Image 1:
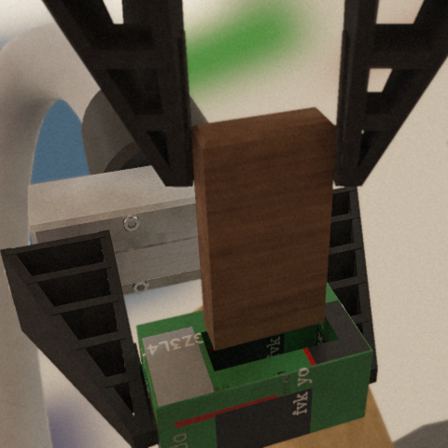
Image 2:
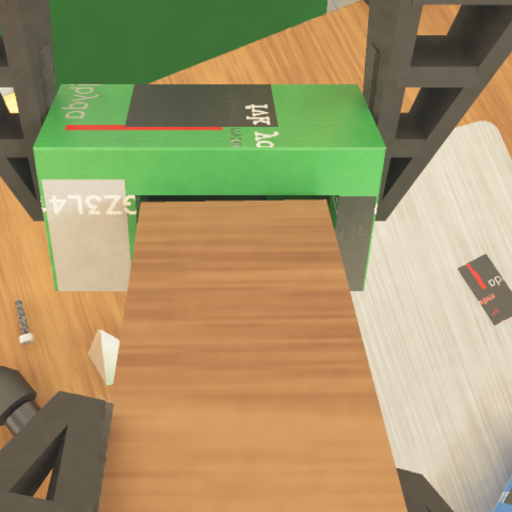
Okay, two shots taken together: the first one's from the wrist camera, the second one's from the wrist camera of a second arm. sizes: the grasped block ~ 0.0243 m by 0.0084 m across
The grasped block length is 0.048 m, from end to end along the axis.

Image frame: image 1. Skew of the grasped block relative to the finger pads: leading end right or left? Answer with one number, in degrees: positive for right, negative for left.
0
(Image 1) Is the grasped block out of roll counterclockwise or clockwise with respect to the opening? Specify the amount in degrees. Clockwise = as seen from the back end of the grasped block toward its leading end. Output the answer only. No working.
1 degree counterclockwise
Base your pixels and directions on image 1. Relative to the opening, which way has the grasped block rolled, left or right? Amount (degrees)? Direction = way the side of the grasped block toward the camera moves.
1 degree right
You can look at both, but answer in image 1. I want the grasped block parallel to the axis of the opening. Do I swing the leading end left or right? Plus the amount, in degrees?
0 degrees
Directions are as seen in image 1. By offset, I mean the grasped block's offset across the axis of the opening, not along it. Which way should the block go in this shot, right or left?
It should go right.
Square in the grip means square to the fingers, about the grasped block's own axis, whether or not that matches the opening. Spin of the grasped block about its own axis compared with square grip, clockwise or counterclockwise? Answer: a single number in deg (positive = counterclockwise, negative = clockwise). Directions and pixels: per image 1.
20
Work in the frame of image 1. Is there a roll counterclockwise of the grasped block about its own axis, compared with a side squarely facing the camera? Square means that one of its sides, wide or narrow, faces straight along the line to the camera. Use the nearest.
Yes
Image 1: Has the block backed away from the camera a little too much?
Yes
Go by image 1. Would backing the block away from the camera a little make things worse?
Yes
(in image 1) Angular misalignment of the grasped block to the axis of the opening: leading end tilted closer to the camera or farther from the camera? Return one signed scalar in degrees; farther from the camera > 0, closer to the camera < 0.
0
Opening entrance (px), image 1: (269, 335)
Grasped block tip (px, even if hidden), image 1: (264, 325)
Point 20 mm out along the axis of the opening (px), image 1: (269, 261)
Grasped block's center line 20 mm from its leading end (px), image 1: (264, 251)
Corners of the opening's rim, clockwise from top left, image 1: (200, 332), (318, 304), (339, 339), (214, 371)
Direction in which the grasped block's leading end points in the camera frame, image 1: [0.00, 0.85, 0.53]
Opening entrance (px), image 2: (236, 230)
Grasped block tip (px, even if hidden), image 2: (233, 223)
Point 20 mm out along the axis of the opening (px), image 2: (241, 328)
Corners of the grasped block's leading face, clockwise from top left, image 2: (148, 204), (317, 202), (314, 242), (151, 244)
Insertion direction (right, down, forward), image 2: [0.00, -0.55, 0.83]
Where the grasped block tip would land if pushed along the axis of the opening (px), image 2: (232, 218)
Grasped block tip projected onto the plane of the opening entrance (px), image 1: (264, 330)
